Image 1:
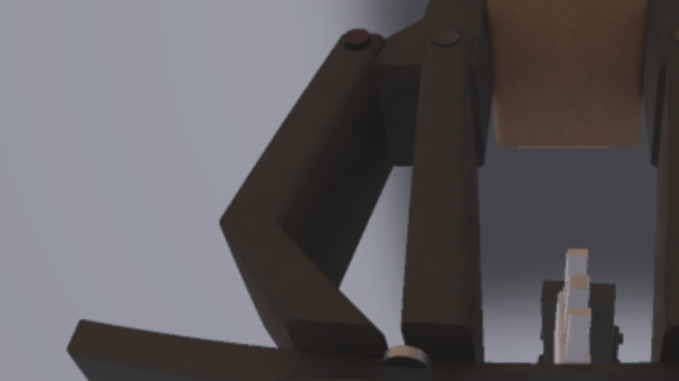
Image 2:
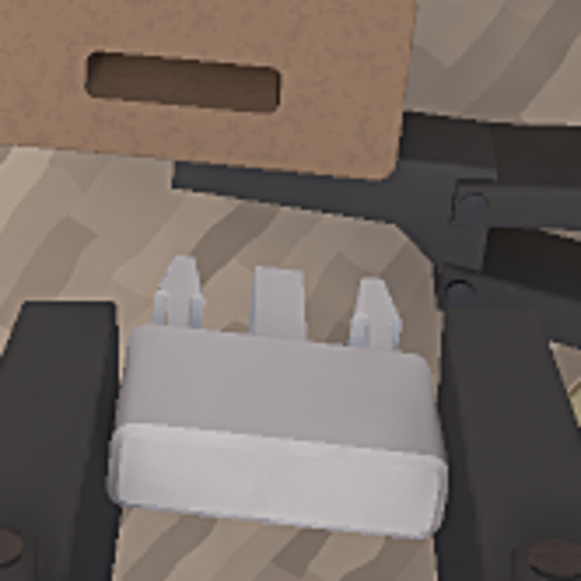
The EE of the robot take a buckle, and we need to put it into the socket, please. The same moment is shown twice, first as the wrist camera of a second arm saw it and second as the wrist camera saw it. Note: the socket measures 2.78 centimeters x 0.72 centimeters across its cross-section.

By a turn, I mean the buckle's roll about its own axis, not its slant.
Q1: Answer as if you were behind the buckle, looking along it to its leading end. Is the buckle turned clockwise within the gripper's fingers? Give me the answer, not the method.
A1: yes
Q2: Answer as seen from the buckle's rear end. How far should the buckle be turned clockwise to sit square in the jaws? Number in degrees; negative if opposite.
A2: -6.4
